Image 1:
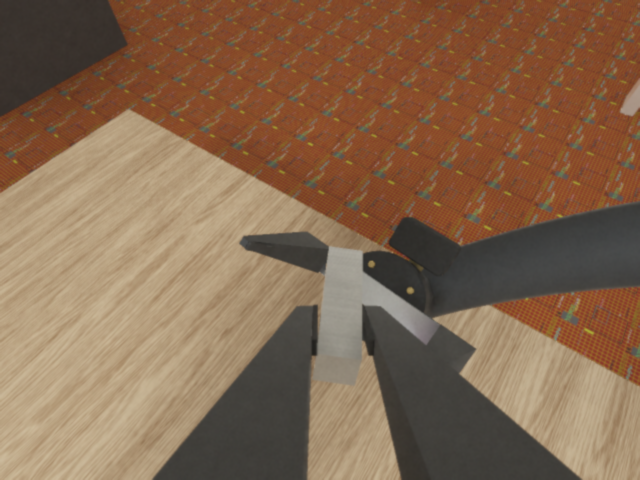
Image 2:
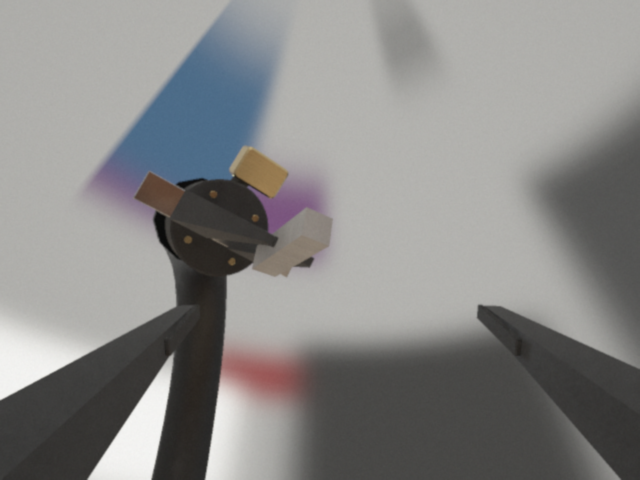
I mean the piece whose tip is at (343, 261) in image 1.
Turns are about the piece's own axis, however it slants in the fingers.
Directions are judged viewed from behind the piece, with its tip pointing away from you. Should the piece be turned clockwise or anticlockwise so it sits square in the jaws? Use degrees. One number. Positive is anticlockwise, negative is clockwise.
6
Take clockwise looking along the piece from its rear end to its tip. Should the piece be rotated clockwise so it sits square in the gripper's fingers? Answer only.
No
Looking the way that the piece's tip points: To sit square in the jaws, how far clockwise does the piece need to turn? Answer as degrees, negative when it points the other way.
-6
